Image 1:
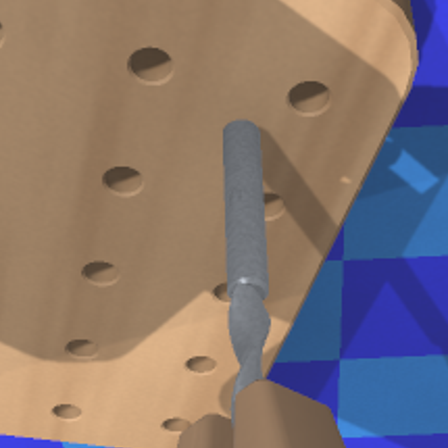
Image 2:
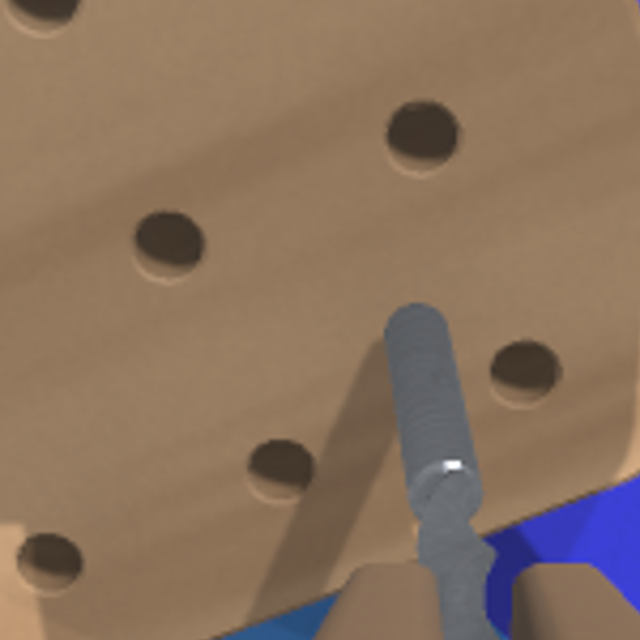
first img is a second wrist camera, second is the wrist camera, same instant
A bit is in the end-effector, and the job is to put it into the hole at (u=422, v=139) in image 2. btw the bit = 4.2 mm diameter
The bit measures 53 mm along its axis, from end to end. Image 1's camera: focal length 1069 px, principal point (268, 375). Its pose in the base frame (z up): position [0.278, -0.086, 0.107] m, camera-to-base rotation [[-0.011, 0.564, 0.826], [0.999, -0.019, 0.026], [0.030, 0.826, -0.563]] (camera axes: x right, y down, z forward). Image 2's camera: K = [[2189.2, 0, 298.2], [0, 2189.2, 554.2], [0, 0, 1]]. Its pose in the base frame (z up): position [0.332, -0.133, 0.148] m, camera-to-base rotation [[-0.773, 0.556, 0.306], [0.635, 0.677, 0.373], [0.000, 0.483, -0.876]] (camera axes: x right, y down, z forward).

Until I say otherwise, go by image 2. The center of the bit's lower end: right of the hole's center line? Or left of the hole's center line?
left
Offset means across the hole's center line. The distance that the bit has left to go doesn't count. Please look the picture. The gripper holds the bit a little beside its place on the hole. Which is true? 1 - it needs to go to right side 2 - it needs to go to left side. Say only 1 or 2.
1
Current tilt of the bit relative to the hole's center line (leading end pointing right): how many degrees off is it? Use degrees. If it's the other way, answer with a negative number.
-1
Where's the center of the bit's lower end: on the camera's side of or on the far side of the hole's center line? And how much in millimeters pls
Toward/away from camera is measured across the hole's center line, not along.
12.2 mm to the far side
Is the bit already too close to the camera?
No
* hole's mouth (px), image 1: (151, 66)
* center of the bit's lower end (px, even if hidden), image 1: (241, 131)
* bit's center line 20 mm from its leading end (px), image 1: (247, 265)
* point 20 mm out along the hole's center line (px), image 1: (144, 204)
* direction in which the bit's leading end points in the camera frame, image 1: [-0.05, -0.81, 0.58]
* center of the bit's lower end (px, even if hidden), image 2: (416, 330)
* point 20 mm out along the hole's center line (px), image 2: (440, 254)
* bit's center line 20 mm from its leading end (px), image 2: (440, 468)
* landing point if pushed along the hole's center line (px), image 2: (415, 321)
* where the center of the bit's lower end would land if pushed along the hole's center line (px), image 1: (240, 122)
